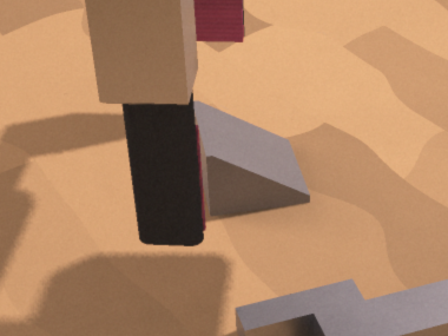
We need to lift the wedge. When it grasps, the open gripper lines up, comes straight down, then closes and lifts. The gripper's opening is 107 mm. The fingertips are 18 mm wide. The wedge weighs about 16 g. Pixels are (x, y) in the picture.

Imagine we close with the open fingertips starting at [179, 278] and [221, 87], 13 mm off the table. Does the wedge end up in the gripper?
Yes
